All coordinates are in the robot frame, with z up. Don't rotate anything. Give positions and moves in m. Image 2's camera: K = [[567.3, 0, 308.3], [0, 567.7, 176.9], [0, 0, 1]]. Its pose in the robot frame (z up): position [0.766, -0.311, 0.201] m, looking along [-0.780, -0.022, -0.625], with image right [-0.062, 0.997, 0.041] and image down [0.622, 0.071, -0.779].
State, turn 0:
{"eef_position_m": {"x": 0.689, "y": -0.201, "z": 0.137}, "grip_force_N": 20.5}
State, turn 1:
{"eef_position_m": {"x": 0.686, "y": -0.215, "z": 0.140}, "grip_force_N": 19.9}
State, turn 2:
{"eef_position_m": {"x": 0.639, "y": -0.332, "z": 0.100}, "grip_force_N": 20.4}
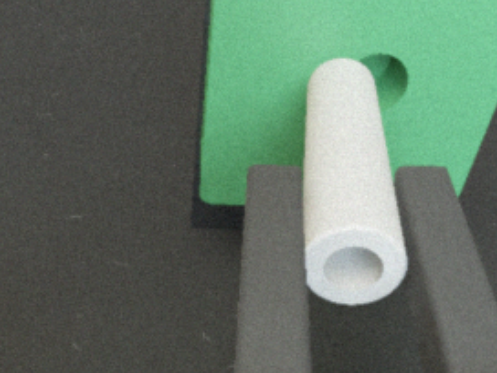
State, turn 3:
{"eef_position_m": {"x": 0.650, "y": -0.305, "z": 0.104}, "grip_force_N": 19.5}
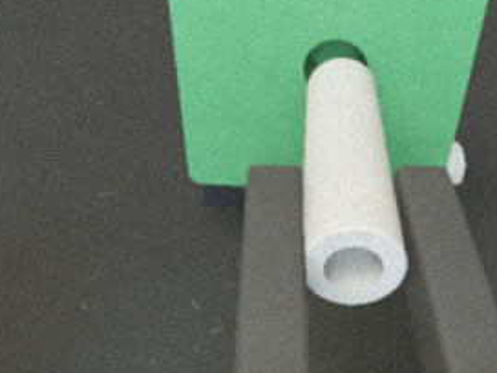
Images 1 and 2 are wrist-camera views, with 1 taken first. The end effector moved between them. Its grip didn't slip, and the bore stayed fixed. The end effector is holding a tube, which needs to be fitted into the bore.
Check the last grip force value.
19.5 N

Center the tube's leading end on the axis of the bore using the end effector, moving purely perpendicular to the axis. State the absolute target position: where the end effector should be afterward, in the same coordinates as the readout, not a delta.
{"x": 0.650, "y": -0.307, "z": 0.105}

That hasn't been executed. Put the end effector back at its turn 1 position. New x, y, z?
{"x": 0.686, "y": -0.215, "z": 0.140}

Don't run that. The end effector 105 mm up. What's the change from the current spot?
{"x": 0.000, "y": 0.000, "z": 0.105}
